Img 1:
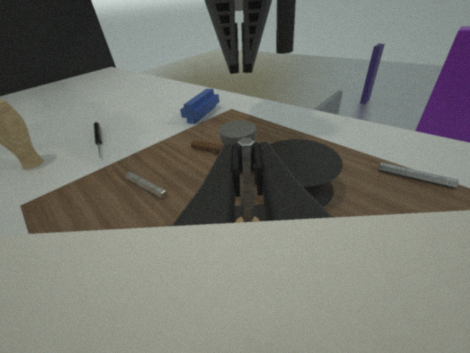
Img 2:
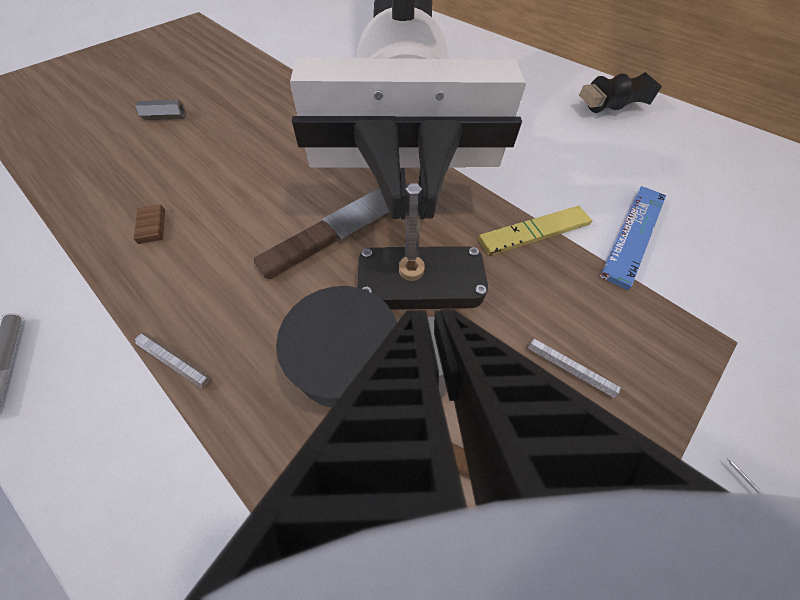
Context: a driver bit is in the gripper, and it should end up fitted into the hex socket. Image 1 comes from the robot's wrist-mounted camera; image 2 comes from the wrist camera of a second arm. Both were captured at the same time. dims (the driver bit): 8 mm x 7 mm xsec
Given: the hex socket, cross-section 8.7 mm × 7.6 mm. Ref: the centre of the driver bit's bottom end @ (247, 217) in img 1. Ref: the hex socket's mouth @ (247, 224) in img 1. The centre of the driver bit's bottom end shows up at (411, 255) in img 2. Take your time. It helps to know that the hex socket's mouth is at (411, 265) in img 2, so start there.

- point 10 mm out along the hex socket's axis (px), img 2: (412, 255)
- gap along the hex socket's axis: 0.0079 m
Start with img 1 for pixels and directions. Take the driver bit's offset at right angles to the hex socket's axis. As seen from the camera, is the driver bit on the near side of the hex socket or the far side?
near
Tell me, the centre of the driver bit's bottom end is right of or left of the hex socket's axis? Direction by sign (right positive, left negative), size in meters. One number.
0.0004
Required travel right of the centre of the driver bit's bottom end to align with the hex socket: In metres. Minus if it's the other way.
-0.0004
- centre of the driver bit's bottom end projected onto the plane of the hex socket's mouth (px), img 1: (248, 225)
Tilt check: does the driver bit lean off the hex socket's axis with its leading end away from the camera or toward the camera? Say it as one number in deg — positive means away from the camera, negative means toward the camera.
0
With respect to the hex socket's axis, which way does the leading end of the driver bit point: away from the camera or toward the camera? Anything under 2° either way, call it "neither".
neither
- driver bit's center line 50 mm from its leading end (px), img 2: (413, 192)
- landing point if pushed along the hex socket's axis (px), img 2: (411, 263)
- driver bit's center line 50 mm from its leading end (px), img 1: (246, 146)
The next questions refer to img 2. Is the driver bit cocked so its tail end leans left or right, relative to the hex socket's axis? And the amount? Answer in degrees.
left, 2°
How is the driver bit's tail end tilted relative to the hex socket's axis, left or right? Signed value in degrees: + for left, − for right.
2
